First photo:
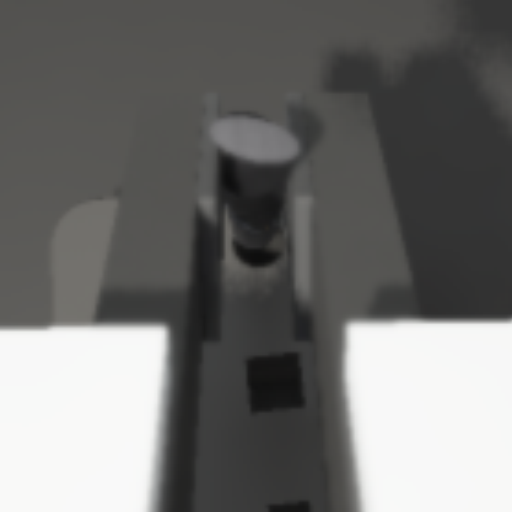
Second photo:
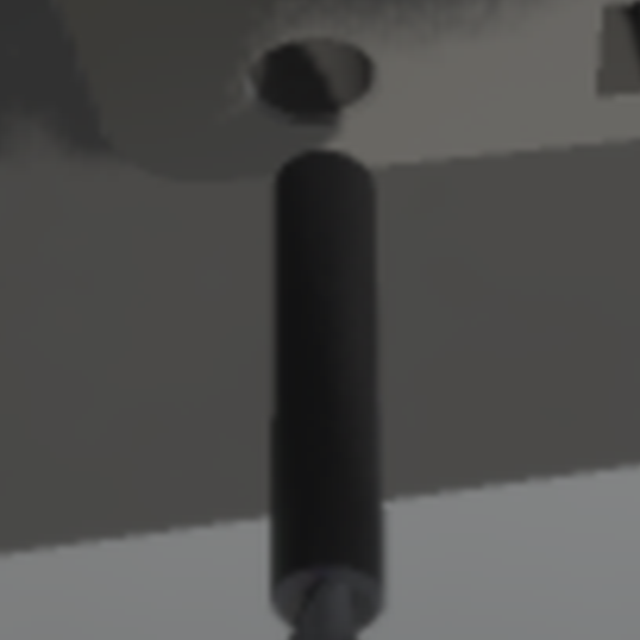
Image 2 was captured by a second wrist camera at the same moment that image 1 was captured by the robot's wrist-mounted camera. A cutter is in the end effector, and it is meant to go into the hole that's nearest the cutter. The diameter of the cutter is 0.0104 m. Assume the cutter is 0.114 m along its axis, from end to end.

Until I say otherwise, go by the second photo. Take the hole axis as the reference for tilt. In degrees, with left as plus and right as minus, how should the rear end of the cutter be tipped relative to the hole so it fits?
-1.9°
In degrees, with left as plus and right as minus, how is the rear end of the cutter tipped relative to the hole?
+1.9°
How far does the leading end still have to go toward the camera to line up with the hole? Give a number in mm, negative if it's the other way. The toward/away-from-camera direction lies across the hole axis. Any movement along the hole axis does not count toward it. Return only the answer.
-0.4
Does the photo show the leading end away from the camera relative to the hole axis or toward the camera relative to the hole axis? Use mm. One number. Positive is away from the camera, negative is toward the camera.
-0.4
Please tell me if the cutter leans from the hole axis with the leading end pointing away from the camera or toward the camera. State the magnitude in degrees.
Away, 15.7°
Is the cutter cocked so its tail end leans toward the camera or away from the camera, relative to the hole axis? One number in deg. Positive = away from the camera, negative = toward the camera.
-15.7
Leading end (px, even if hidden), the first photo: (254, 225)
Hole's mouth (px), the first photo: (258, 241)
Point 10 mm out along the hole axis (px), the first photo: (257, 226)
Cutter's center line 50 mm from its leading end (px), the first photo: (254, 201)
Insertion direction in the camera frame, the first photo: [0.04, 0.40, 0.92]
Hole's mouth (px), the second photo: (313, 83)
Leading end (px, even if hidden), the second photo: (323, 184)
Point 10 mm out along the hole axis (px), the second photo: (318, 175)
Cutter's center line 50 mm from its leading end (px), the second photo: (328, 598)
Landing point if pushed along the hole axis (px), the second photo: (317, 81)
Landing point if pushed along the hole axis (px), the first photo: (256, 242)
